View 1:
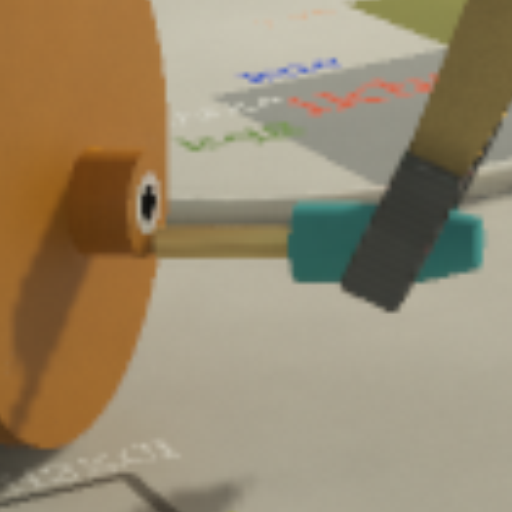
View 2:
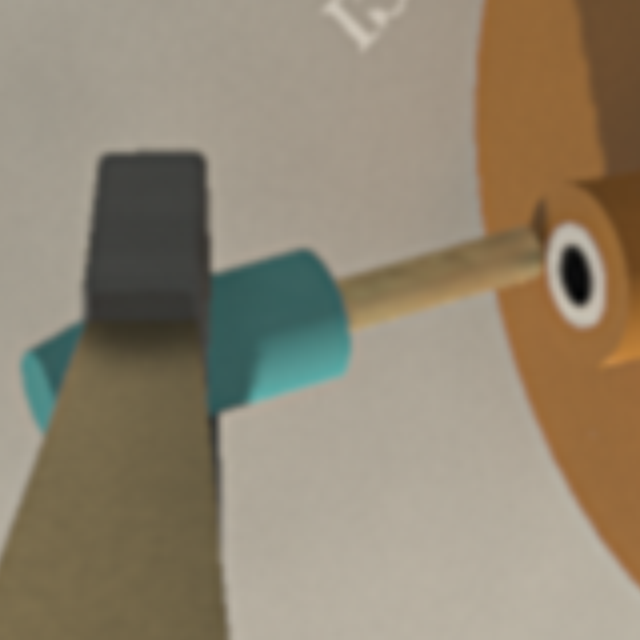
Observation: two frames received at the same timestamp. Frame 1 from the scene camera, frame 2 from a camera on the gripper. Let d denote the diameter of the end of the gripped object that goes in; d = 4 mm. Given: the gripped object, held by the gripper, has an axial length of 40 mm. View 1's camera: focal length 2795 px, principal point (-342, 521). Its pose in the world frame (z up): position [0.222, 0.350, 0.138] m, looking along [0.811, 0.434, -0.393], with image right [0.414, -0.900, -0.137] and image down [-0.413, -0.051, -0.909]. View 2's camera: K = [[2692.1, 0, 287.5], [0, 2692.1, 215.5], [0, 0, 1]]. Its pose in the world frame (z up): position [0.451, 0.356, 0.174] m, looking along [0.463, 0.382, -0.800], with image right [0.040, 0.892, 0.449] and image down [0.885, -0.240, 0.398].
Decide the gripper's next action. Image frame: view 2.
Tilt the gripped object's back end 5° toward the top of the picture and 3° to the near side, pivoting on its tip. Move the gripped object 2.4 mm toward the bottom of the picture and 4.6 mm to the near side. Then slide it straight in.
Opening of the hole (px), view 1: (148, 203)
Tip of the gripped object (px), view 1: (153, 242)
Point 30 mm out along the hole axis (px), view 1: (385, 212)
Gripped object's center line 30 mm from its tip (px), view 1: (396, 243)
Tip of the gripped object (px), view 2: (535, 249)
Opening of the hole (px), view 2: (576, 275)
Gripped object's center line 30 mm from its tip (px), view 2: (167, 357)
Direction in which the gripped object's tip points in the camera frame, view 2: [0.89, -0.25, 0.38]
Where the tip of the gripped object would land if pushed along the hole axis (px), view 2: (538, 248)
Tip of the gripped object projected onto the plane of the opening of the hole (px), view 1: (151, 242)
